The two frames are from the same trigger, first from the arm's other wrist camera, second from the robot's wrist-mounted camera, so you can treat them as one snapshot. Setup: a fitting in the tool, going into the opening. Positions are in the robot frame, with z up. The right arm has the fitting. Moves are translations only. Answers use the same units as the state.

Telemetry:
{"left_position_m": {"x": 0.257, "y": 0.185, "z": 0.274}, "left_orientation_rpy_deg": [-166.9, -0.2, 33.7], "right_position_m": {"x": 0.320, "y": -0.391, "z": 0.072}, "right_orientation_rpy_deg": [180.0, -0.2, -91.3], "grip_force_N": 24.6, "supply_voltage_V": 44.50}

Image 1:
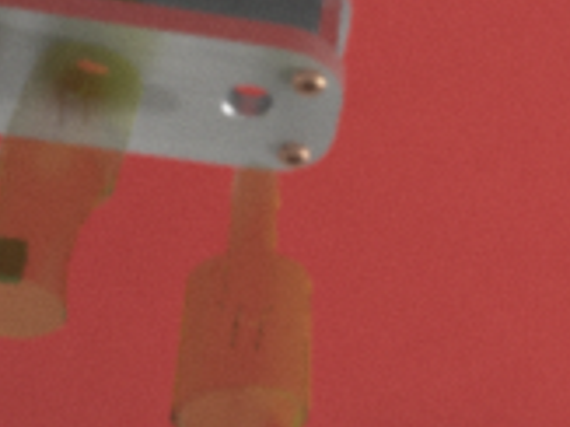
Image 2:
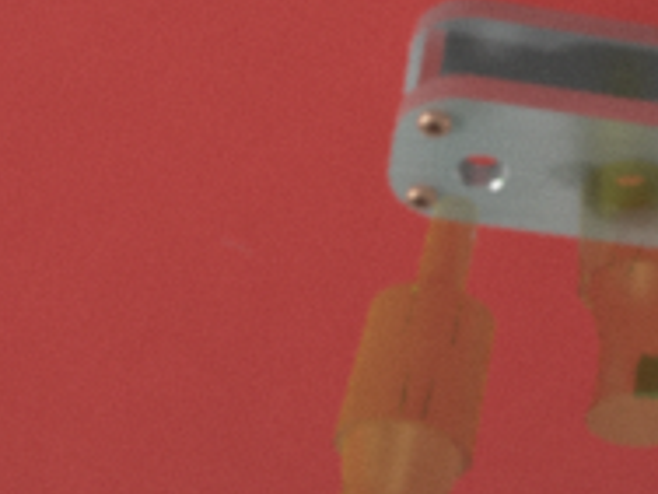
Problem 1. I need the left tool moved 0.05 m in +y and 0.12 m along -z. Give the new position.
{"x": 0.257, "y": 0.235, "z": 0.154}
